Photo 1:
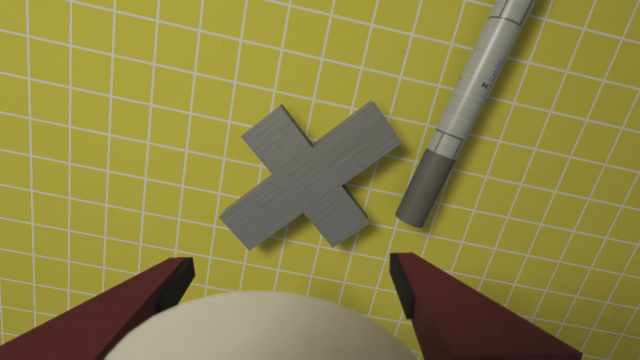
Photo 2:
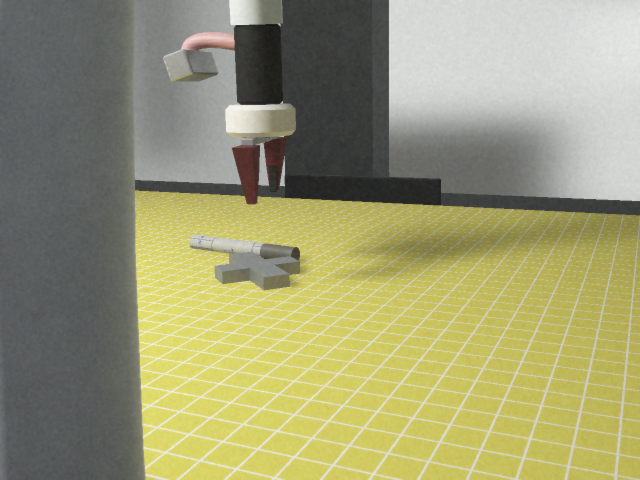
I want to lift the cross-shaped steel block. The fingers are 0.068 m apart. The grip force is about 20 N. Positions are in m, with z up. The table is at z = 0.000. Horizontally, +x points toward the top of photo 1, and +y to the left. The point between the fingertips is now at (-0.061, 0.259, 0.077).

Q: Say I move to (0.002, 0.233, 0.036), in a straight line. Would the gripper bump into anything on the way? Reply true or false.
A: false

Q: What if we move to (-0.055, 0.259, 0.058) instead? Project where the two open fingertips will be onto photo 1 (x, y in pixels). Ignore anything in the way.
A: (209, 225) and (380, 221)

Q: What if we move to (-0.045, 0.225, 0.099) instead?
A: (286, 254) and (533, 249)

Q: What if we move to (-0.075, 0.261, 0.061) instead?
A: (206, 275) and (374, 272)

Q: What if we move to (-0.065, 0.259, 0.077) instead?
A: (195, 275) and (388, 271)
